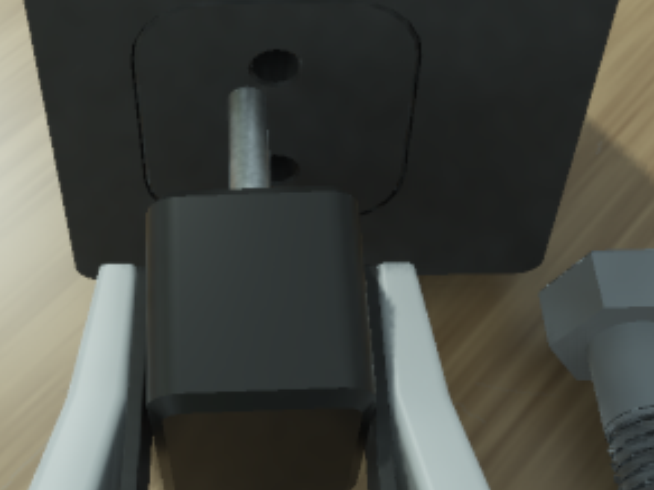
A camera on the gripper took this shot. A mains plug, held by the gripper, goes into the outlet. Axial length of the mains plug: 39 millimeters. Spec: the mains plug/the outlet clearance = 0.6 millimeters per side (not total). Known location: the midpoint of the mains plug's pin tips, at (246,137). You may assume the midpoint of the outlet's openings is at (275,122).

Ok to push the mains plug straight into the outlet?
No. Tilt the mains plug's tail end 9 degrees closer to the camera, pivoting on its tip. Move the mains plug 3 mm right and 1 mm farther from the camera. Then guide it straight in.
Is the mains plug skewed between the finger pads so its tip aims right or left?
Left
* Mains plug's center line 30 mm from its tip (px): (257,380)
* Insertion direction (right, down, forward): [-0.01, -0.76, 0.64]
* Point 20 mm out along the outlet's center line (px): (280,260)
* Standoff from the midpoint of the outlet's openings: 3 mm
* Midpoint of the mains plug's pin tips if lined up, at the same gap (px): (276,141)
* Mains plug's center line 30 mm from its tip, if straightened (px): (251,361)
